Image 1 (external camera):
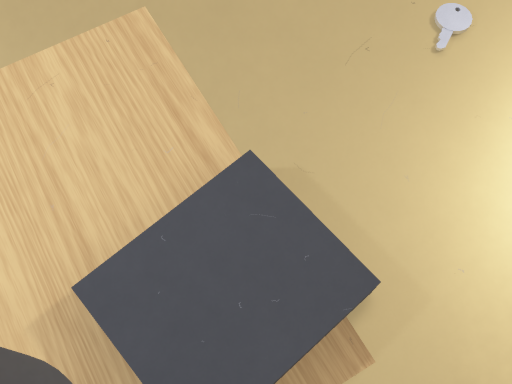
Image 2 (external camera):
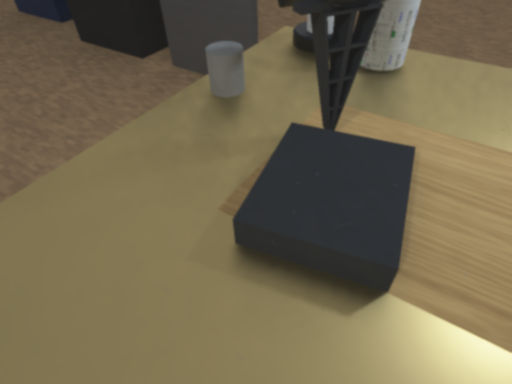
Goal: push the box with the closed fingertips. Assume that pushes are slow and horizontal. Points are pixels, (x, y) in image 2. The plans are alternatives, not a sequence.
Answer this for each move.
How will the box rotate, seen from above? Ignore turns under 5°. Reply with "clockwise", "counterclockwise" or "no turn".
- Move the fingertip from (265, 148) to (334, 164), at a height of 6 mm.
clockwise
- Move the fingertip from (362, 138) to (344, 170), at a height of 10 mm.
no turn
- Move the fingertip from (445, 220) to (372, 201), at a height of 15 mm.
no turn
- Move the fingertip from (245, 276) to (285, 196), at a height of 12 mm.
clockwise
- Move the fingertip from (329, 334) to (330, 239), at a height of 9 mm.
no turn
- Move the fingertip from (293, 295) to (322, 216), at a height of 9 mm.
no turn
